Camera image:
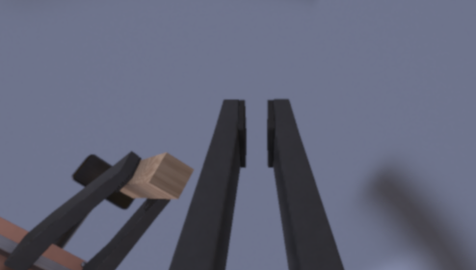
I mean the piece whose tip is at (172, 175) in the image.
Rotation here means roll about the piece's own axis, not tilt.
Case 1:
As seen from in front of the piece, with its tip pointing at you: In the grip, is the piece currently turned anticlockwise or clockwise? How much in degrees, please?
4° anticlockwise
